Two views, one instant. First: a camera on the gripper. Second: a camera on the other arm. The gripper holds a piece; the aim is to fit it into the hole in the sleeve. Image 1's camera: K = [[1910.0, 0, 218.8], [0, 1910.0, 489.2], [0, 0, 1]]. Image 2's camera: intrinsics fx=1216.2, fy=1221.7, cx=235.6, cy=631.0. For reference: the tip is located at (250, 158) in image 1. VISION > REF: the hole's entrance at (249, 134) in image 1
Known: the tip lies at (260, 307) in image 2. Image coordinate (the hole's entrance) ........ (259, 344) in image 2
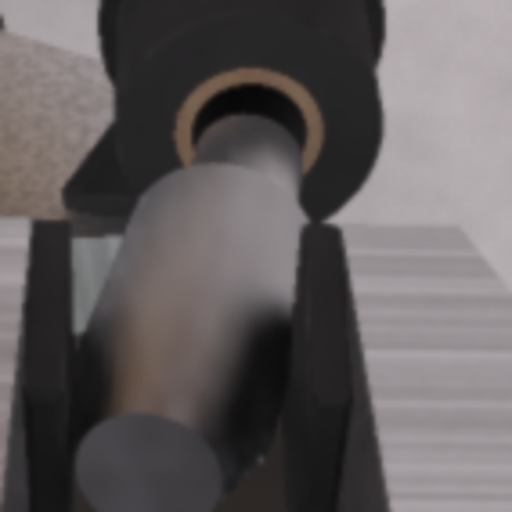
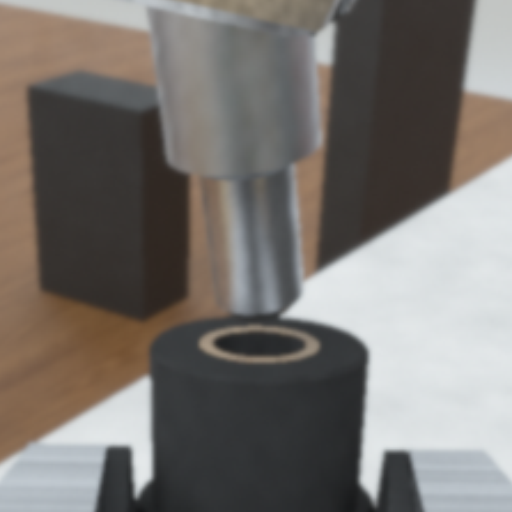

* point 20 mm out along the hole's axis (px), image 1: (260, 293)
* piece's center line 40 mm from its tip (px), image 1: (150, 470)
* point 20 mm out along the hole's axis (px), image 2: (265, 106)
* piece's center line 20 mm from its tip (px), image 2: (236, 71)
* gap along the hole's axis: 3 mm
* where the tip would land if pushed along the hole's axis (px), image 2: (259, 344)
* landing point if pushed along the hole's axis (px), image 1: (249, 134)
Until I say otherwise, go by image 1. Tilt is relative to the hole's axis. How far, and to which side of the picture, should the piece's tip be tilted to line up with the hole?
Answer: 10° to the left
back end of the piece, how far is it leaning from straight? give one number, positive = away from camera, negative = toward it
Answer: -7°
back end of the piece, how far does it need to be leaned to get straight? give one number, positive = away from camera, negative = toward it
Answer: +7°
